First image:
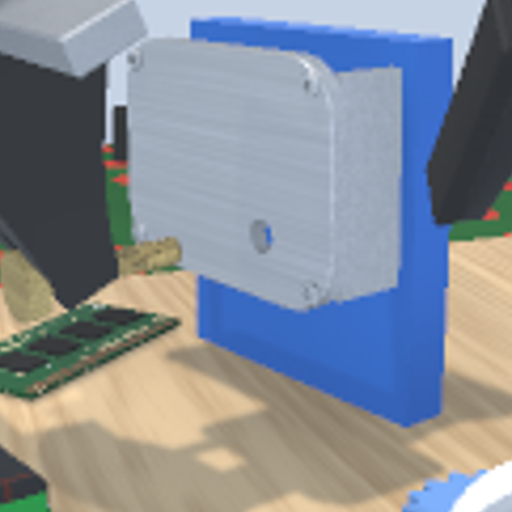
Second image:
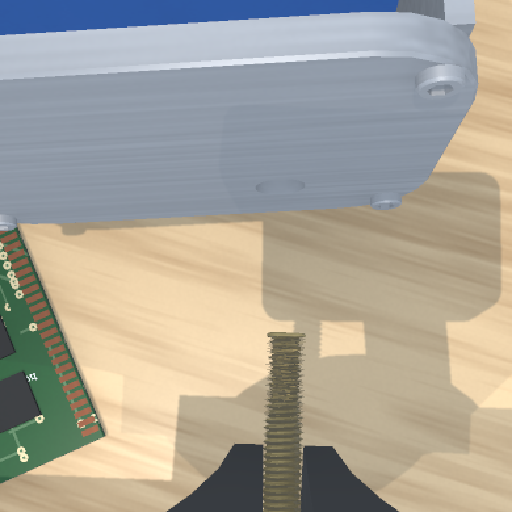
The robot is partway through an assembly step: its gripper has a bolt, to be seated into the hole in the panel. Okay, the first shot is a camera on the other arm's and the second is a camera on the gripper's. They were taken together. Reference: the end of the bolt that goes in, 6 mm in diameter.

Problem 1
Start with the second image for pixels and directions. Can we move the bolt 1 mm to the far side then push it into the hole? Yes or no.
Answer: No. Tilt the bolt's tail end 4.6° right and 3.1° to the near side, pivoting on its tip. Then make that move, and slide it straight in.
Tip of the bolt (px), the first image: (175, 250)
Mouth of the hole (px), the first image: (260, 236)
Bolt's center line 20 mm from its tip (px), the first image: (87, 270)
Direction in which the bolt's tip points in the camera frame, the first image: [0.88, -0.17, 0.45]
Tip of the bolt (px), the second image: (286, 333)
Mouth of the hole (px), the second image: (280, 186)
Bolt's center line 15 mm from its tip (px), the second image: (283, 435)
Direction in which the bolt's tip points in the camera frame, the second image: [0.03, -1.00, 0.04]
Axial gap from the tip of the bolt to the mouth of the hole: 22 mm
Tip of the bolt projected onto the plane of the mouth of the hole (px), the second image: (279, 184)
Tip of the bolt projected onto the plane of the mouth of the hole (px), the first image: (260, 232)
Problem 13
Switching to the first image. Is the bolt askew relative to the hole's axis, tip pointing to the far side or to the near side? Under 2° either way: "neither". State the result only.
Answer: Near side
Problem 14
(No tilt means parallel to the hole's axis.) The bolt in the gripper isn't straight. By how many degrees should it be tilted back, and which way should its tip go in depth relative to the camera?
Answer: 5.3°, tip away from the camera
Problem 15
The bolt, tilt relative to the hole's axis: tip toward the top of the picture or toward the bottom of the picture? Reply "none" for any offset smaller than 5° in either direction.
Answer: none
